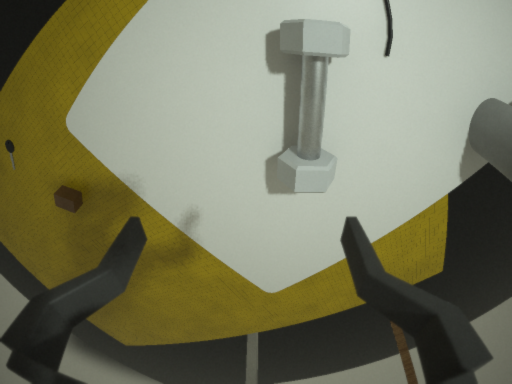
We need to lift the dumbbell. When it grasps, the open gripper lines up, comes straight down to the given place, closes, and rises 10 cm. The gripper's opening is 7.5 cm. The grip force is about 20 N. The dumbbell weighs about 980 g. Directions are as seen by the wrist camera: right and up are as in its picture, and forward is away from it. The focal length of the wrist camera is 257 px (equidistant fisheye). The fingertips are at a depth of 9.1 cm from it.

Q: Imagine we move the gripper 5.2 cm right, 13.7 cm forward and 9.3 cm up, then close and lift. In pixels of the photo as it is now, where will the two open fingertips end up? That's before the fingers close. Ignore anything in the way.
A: (265, 107) and (344, 109)

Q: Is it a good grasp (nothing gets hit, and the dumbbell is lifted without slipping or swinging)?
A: Yes.
